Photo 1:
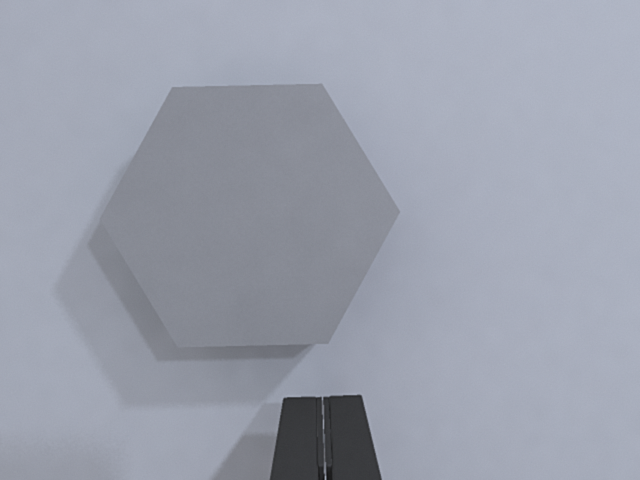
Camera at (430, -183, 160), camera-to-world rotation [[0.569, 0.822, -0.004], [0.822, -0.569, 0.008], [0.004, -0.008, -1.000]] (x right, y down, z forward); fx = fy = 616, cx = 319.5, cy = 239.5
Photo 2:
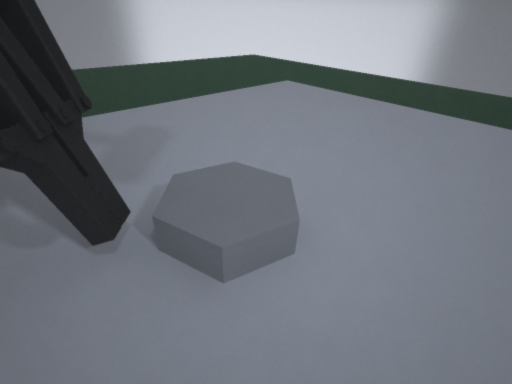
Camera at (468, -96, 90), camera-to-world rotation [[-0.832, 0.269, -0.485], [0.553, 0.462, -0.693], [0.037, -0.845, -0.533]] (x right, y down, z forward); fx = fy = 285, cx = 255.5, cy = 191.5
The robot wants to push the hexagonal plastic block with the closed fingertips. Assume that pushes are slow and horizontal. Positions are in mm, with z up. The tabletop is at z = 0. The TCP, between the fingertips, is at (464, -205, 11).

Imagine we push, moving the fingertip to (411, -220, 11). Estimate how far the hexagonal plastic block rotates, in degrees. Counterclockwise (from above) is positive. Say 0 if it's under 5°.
-28

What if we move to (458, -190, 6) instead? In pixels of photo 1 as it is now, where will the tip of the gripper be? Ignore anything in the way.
(357, 353)
